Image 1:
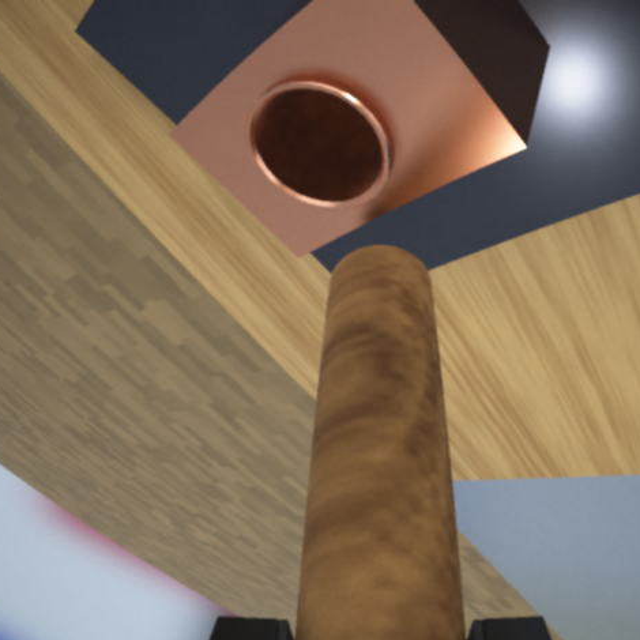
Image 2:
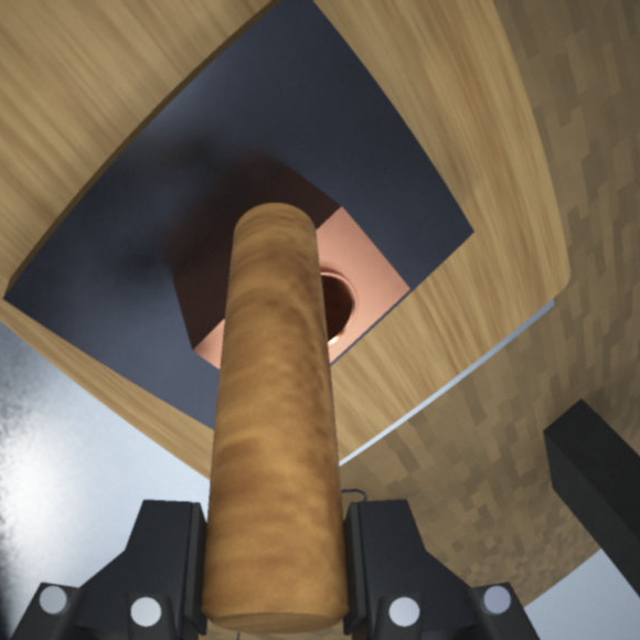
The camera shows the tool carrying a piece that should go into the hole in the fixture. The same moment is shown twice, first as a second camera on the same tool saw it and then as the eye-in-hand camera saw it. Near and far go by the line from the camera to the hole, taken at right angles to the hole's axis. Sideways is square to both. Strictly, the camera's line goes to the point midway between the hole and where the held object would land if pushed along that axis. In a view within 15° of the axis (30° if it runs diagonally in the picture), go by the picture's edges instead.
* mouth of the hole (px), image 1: x=314, y=150
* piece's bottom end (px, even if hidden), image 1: x=380, y=284
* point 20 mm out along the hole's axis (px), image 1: x=277, y=204
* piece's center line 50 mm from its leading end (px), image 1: x=380, y=435
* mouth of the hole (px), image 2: x=315, y=314
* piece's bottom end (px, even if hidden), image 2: x=275, y=234
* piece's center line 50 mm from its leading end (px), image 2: x=275, y=357
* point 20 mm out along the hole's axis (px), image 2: x=337, y=345
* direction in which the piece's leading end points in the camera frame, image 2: [0.00, -0.72, 0.70]
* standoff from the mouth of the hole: 0.004 m
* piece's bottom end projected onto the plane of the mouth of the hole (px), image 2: x=271, y=229
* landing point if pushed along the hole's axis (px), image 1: x=385, y=273
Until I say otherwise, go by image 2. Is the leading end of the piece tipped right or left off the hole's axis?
right
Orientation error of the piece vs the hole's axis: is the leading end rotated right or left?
right
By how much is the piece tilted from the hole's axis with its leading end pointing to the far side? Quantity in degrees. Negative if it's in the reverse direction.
-1
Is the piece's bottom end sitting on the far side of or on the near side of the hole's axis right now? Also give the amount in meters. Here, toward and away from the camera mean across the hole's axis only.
near side, 0.038 m
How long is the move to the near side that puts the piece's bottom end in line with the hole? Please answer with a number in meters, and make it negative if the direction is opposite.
-0.038
